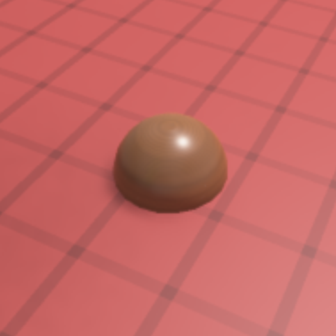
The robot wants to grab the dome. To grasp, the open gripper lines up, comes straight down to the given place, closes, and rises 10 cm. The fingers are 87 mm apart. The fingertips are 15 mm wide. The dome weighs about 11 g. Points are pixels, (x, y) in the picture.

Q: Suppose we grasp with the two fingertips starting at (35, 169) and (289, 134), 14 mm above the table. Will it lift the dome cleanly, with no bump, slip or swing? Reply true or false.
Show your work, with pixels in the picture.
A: Way in: clear.
The fingers overlap it by 7 mm from their tips.
They meet a corner or a slope.
That's too steep for friction to hold.
Answer: false
